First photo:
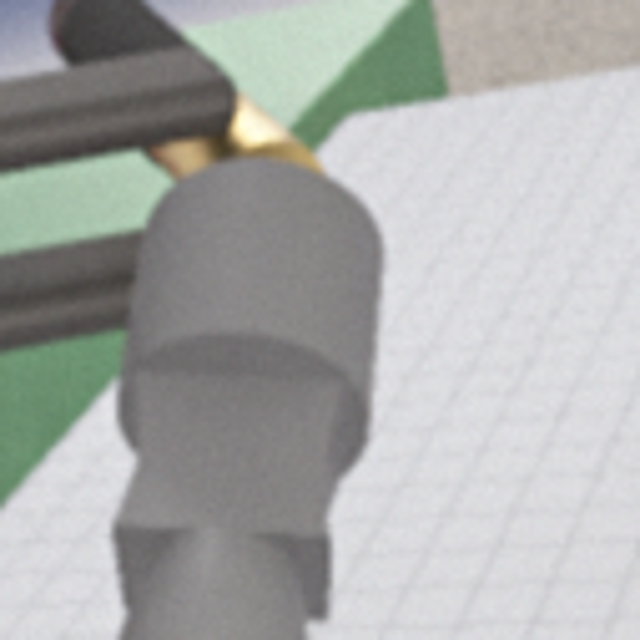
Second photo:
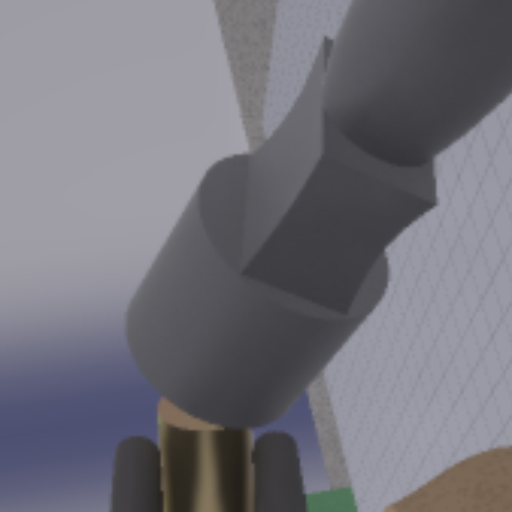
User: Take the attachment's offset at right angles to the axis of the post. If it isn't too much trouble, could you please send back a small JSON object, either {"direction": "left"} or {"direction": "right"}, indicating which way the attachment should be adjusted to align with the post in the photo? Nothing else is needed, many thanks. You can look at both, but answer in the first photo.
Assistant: {"direction": "right"}

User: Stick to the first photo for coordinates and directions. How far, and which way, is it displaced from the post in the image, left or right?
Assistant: 3.8 mm left

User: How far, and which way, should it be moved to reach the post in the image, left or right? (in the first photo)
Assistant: 3.8 mm right

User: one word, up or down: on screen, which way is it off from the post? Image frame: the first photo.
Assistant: down

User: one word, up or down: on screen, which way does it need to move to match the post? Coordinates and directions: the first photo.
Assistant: up

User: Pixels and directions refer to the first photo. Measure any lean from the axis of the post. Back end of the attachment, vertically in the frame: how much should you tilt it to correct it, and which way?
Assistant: 28.2°, up

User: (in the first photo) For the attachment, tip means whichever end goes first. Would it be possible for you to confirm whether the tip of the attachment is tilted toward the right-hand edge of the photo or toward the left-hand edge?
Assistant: It is tilted toward the right-hand edge.

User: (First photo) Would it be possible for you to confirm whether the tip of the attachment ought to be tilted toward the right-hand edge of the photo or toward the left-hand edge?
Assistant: It ought to be tilted toward the left-hand edge.

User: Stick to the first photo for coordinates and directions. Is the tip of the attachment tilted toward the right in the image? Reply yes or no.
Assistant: yes
